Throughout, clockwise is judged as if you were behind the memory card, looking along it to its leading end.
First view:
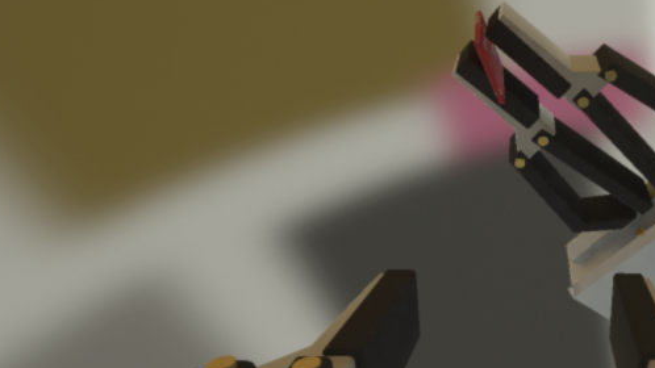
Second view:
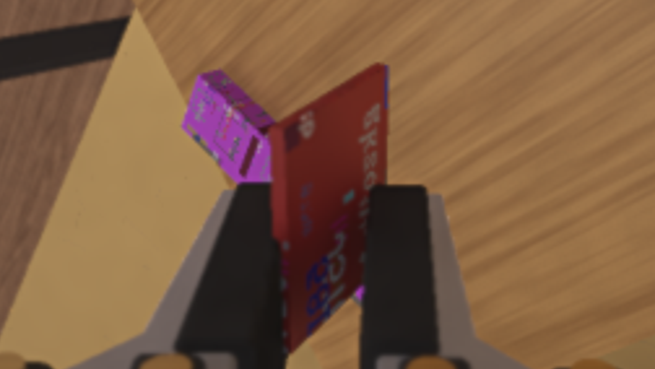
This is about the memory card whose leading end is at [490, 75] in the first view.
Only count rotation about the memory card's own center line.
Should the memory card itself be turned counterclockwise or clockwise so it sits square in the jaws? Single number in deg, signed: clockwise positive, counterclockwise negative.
30
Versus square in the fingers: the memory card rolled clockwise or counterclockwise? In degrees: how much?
30° counterclockwise
